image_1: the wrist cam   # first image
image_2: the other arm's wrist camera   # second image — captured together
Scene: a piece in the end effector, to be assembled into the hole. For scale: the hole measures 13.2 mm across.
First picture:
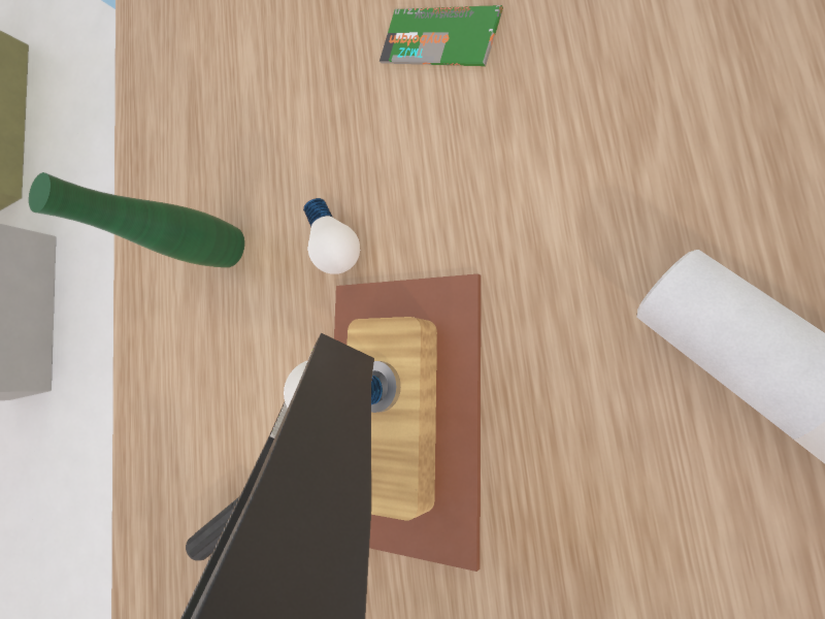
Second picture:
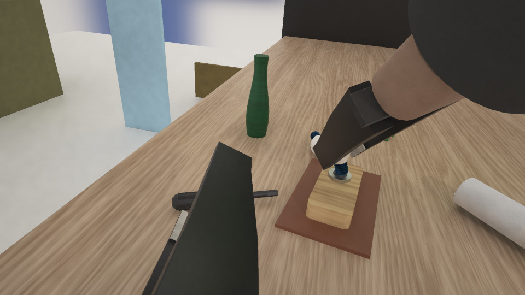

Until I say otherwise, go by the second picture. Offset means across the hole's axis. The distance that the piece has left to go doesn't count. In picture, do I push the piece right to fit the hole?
No
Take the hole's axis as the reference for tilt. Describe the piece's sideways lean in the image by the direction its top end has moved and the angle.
Left, 18.8°
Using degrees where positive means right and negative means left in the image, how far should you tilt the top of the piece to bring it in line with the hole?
18.8°
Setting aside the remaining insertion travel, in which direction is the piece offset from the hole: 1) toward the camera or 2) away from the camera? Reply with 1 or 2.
1
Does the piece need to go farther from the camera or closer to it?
Farther from the camera, by 1 mm.
